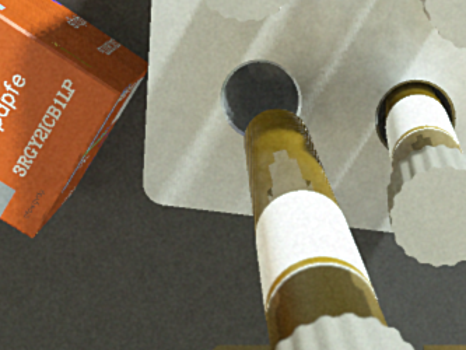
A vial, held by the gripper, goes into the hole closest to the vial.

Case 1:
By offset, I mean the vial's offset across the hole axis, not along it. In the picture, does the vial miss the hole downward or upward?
It misses downward in the picture.

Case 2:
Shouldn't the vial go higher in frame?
Yes

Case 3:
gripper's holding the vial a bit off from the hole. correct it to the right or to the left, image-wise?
to the left

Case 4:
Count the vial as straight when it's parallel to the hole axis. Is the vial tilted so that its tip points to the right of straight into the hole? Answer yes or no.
no

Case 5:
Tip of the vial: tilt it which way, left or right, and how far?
7.4° to the right
